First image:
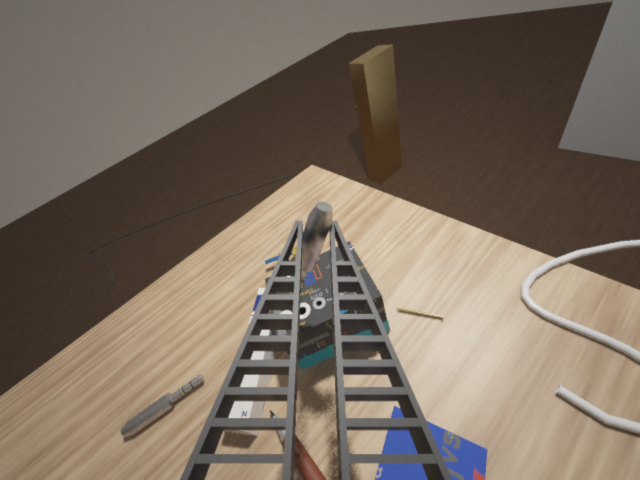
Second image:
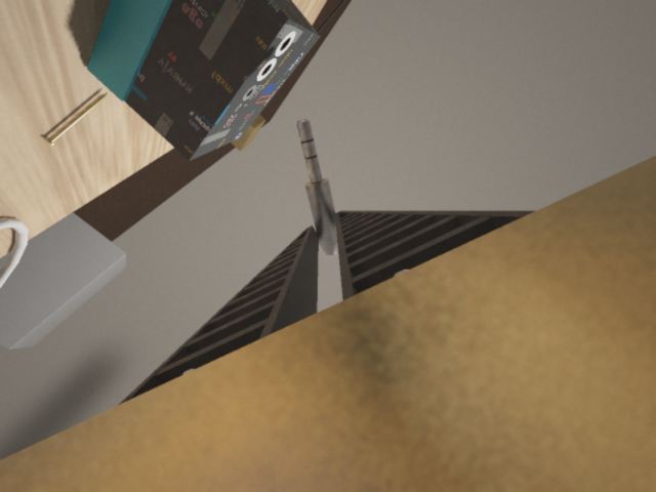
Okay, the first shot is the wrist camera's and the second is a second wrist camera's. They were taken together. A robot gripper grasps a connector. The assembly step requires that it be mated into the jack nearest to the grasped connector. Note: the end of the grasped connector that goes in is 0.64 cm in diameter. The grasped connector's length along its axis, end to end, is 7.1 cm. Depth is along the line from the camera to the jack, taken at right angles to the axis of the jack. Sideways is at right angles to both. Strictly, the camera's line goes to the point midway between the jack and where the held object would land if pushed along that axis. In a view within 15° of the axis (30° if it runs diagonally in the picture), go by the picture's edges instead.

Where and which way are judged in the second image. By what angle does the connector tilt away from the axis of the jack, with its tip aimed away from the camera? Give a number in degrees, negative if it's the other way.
-6
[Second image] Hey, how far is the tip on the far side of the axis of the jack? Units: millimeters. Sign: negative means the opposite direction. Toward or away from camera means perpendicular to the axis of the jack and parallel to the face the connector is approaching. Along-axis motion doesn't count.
-3
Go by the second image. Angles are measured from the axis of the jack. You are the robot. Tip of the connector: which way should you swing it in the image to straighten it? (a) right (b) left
b
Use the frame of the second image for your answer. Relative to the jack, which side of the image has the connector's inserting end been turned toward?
Right
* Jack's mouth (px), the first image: [302, 310]
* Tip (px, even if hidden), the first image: [293, 294]
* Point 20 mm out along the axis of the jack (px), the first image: [292, 296]
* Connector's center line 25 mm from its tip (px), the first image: [302, 269]
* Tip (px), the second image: [302, 119]
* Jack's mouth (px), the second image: [266, 69]
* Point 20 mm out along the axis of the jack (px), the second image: [298, 105]
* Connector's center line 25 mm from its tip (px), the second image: [314, 172]
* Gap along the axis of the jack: 26 mm
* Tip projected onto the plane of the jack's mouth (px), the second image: [261, 73]
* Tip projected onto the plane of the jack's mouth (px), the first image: [306, 313]
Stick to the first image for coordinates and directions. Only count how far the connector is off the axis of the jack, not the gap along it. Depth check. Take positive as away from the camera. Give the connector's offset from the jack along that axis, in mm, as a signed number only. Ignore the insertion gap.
-4
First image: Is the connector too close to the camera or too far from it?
Too close
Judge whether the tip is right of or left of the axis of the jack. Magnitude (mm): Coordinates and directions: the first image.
1 mm right
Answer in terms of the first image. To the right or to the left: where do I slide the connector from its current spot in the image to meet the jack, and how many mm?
To the left, 1 mm
